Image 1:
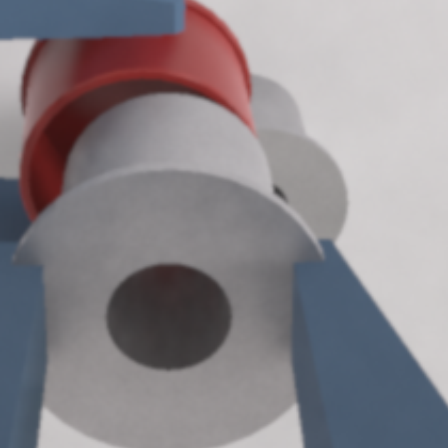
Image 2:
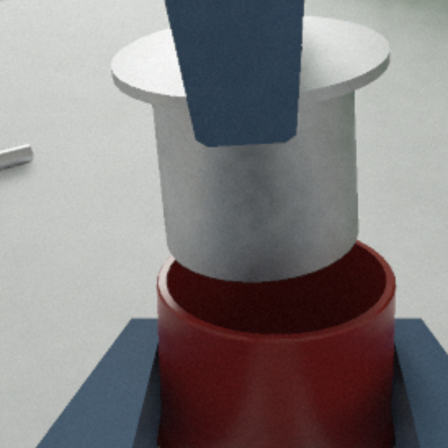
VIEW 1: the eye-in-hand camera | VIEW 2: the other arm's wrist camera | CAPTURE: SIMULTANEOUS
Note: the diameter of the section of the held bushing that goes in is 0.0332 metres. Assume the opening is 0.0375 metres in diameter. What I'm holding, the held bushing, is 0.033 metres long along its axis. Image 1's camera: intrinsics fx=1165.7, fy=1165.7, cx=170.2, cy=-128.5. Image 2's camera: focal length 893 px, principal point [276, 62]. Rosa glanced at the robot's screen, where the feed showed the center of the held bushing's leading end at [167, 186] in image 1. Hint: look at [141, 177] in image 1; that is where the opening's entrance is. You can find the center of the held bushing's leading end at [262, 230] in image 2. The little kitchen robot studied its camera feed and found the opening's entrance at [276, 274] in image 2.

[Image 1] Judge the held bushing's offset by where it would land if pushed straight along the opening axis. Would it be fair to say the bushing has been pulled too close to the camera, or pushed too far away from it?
pulled

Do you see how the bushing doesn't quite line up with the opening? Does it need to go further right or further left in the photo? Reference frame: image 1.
It needs to go further left.

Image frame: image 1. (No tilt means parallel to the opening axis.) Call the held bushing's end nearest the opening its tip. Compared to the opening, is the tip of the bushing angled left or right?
Right.

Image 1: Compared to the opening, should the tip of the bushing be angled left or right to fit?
Left.

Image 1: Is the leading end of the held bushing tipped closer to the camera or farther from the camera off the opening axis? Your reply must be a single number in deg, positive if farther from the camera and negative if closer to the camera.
3.4

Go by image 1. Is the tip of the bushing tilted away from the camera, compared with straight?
Yes
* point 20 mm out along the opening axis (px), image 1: [145, 254]
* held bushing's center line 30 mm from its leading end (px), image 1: [168, 305]
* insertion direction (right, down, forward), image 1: [-0.06, -0.33, 0.94]
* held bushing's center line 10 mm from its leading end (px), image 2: [259, 177]
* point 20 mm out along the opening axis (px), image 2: [276, 164]
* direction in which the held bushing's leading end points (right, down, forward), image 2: [0.06, 0.95, 0.30]
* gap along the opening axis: 6 mm
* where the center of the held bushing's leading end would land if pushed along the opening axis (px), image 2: [262, 262]
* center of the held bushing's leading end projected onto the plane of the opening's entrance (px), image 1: [165, 164]
